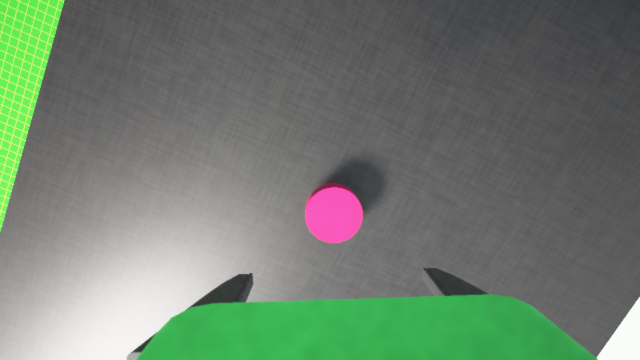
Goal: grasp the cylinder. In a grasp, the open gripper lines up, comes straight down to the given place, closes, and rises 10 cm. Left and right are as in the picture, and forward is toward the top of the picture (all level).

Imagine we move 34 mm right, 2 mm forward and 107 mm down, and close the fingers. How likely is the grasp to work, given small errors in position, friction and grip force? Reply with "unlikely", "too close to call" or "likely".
unlikely

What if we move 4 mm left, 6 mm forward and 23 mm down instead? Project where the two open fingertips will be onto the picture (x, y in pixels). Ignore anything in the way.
(255, 250) and (403, 246)

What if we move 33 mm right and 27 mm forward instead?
(312, 231) and (485, 226)

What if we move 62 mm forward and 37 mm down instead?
(261, 161) and (406, 157)

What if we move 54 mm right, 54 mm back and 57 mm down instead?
(340, 302) and (458, 298)

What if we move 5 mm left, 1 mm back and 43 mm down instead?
(260, 248) and (392, 244)

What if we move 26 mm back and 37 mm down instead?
(266, 284) and (400, 280)

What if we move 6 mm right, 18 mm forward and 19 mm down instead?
(267, 235) and (421, 231)

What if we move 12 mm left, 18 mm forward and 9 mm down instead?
(234, 241) and (397, 236)
